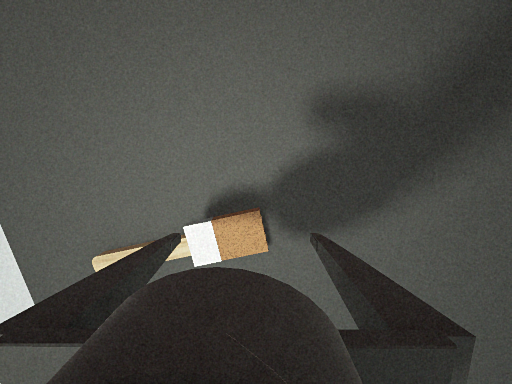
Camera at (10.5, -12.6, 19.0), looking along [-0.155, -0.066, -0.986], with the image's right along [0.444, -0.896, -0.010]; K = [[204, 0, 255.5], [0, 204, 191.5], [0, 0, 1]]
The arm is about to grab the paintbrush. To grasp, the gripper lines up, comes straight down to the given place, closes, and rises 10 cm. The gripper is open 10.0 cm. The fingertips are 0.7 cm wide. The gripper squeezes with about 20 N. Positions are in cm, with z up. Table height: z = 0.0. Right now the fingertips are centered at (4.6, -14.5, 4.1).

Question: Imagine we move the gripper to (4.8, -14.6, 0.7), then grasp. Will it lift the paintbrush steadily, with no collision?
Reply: No
